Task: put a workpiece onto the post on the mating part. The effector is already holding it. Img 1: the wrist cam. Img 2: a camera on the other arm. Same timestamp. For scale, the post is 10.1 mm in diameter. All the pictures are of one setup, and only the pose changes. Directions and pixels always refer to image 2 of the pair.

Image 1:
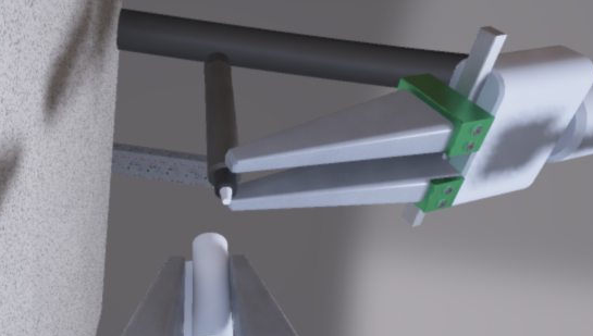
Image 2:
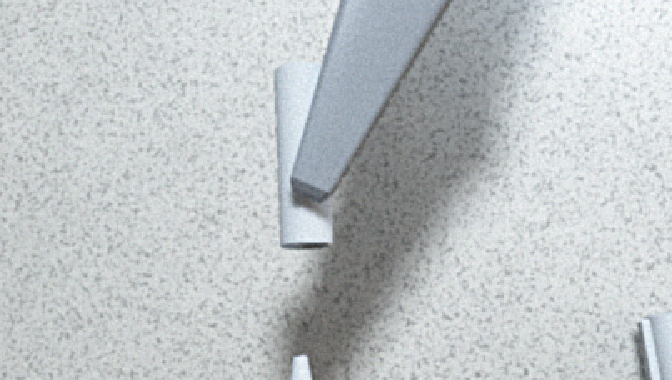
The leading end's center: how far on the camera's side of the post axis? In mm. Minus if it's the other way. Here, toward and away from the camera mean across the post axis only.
-7.4
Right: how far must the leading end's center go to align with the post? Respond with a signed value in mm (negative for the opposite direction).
-2.5
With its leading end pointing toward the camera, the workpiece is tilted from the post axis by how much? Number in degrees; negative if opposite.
0.0
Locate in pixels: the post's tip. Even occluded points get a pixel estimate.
(300, 356)
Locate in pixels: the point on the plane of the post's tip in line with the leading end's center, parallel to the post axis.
(311, 355)

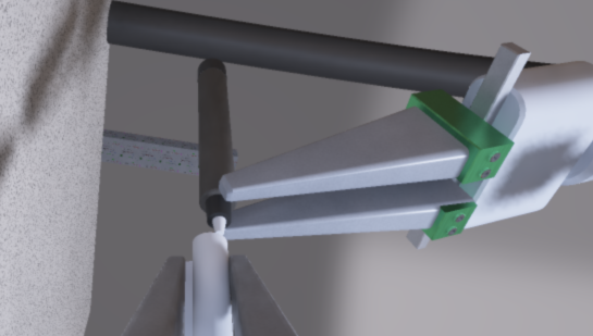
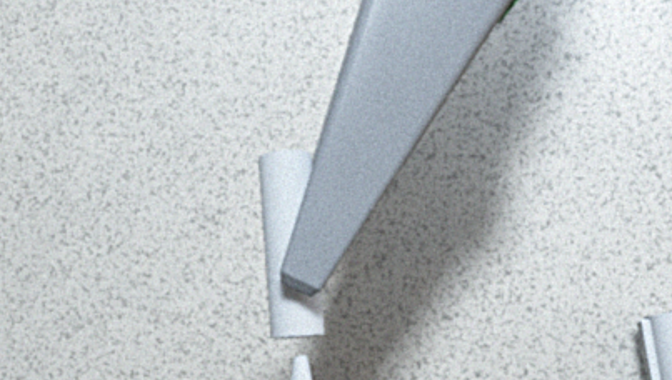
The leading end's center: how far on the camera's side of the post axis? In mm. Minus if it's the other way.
-3.7
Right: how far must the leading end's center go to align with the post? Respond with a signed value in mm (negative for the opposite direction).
+0.4
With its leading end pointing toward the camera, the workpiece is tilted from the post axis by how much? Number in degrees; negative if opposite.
-0.2
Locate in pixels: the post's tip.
(300, 356)
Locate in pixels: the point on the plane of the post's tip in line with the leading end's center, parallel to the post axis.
(298, 356)

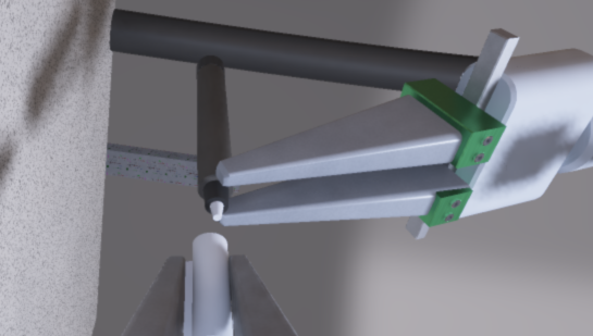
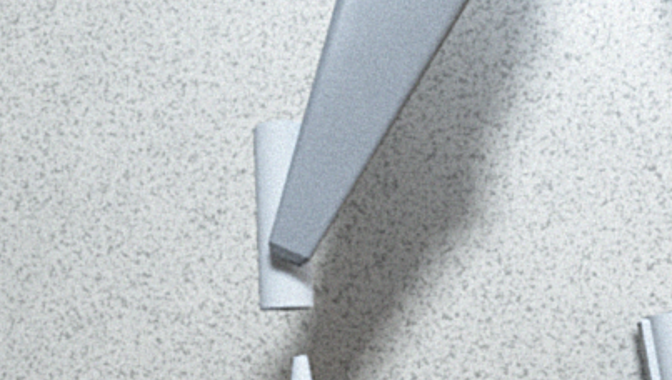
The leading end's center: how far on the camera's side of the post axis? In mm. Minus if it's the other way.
-2.9
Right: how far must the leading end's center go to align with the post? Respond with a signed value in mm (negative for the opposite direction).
+2.7
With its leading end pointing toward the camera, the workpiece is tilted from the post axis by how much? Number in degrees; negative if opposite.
0.0
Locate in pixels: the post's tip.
(300, 356)
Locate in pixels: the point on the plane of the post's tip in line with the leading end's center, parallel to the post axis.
(288, 356)
